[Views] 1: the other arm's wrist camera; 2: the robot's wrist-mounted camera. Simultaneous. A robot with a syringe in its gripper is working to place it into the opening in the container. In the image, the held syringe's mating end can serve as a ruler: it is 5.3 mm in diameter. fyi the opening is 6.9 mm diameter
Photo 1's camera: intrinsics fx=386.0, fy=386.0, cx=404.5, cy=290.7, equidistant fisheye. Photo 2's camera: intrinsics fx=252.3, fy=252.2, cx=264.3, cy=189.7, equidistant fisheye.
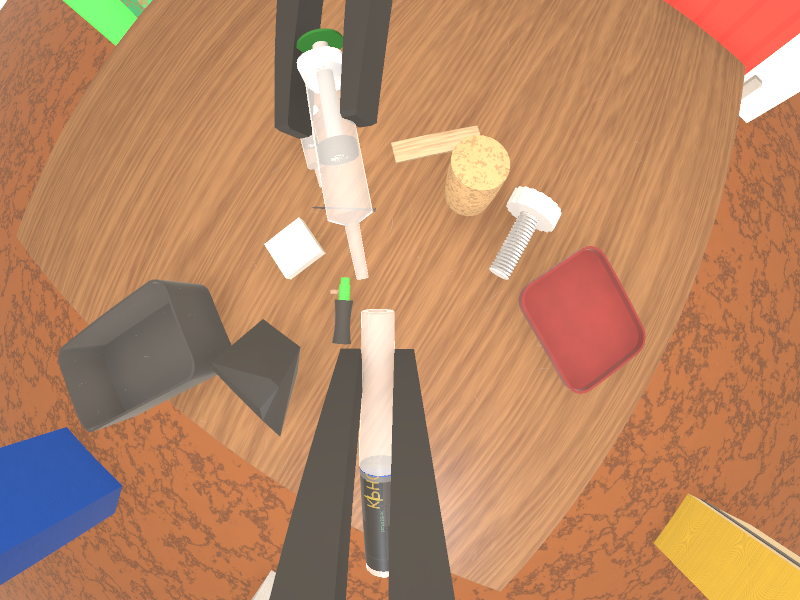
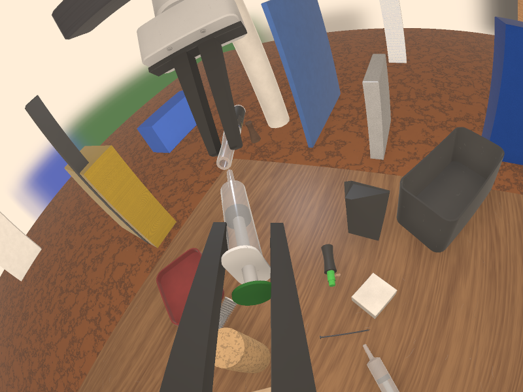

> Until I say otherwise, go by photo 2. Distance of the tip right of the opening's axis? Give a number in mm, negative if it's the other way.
+6

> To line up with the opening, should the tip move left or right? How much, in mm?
6 mm left

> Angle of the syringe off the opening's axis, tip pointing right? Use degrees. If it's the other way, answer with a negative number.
-11.9

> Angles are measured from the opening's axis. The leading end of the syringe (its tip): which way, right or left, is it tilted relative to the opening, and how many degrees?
Left, 11.9°

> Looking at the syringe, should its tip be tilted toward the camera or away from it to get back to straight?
toward

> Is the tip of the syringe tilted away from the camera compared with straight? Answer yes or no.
yes
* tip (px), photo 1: [362, 278]
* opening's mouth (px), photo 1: [377, 310]
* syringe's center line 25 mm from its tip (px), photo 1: [349, 211]
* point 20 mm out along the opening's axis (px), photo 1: [377, 253]
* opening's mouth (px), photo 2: [223, 163]
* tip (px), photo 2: [229, 171]
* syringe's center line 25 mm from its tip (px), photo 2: [233, 192]
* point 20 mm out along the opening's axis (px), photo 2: [219, 178]
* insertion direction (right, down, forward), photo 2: [0.01, -0.61, 0.79]
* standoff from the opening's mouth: 11 mm
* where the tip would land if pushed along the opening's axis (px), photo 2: [231, 163]
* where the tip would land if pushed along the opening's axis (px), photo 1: [363, 309]
